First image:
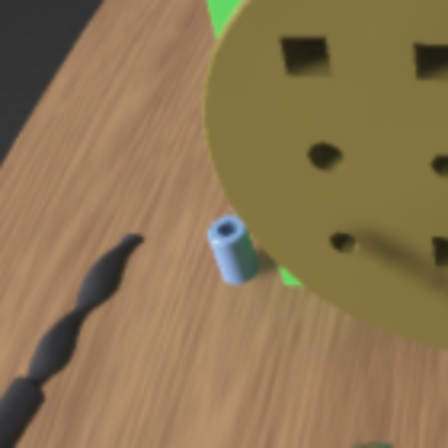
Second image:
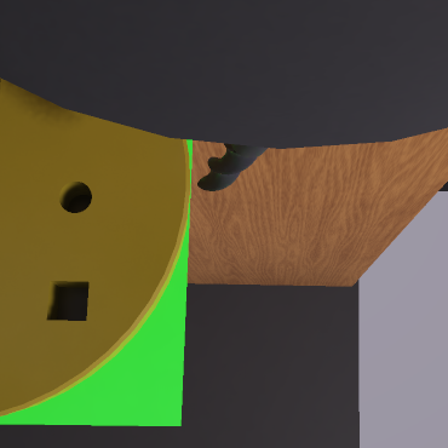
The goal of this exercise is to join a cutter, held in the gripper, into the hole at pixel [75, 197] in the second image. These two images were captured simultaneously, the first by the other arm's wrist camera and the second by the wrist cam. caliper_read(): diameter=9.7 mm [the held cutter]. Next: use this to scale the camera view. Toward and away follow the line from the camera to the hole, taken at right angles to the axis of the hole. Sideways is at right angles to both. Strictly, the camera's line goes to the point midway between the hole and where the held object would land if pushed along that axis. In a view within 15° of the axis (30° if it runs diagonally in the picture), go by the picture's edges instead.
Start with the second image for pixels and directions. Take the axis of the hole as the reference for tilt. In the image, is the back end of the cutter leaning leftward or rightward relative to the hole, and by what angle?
Rightward, 8°
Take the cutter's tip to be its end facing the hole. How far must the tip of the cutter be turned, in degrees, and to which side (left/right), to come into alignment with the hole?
8 degrees, right
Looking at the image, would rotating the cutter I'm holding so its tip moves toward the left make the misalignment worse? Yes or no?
Yes
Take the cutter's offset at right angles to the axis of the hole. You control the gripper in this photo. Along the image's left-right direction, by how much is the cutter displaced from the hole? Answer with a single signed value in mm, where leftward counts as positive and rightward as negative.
-45 mm
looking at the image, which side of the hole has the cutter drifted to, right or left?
right
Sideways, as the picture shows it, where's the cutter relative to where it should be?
Too far right
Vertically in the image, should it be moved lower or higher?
Higher
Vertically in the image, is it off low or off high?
Low
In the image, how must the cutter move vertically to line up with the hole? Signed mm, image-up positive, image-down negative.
+1 mm
